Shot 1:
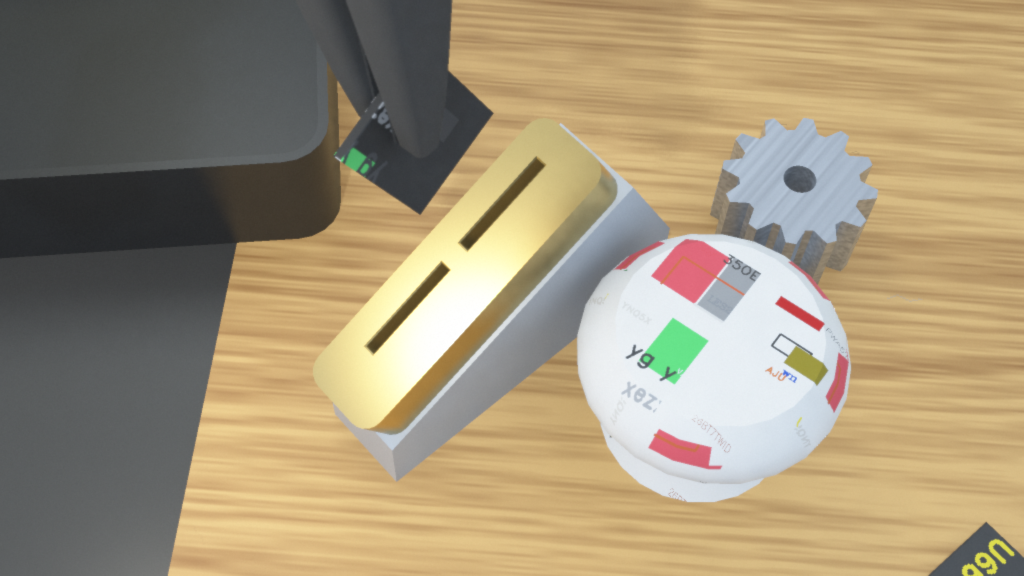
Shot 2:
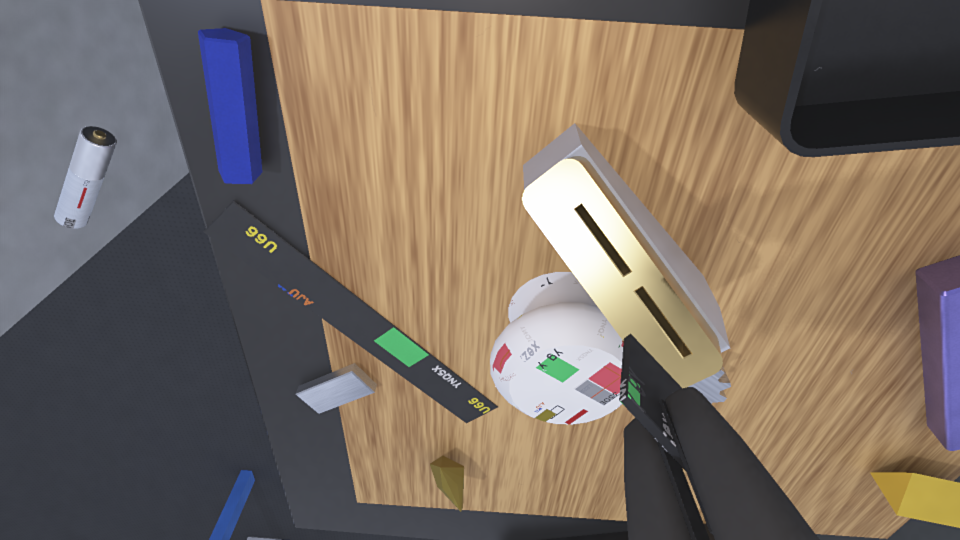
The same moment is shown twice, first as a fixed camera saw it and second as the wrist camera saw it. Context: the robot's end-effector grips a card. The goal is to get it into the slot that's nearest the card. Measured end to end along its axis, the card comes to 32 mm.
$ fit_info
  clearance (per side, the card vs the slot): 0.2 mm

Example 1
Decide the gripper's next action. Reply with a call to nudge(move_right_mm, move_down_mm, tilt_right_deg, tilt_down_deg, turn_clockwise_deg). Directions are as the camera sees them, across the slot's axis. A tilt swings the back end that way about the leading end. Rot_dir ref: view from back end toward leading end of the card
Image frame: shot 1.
nudge(-0.8, 0.4, 3, 3, 7)
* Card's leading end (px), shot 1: [453, 161]
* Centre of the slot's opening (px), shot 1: [501, 204]
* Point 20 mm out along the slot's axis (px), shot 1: [469, 179]
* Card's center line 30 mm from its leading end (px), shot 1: [383, 105]
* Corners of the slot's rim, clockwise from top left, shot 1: [536, 157], [544, 165], [467, 250], [459, 242]
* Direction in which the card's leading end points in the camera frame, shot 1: [0.36, 0.24, 0.90]
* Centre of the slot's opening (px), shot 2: [663, 322]
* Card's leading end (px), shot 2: [662, 372]
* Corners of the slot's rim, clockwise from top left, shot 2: [634, 291], [642, 287], [691, 354], [683, 358]
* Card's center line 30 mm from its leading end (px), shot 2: [669, 441]
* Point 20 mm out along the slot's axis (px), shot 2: [661, 350]
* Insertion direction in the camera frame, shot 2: [0.35, -0.27, 0.90]
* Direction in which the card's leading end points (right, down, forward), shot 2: [0.30, -0.23, 0.93]
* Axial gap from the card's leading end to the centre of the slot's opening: 31 mm
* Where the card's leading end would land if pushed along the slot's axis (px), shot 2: [664, 325]
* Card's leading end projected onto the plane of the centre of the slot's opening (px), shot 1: [505, 201]
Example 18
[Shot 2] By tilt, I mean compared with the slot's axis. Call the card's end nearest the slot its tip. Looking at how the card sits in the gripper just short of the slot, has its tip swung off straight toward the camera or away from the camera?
Its tip has swung 2° away from the camera.
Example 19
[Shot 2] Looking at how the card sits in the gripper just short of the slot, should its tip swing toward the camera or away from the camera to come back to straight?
Its tip should swing 2° toward the camera.
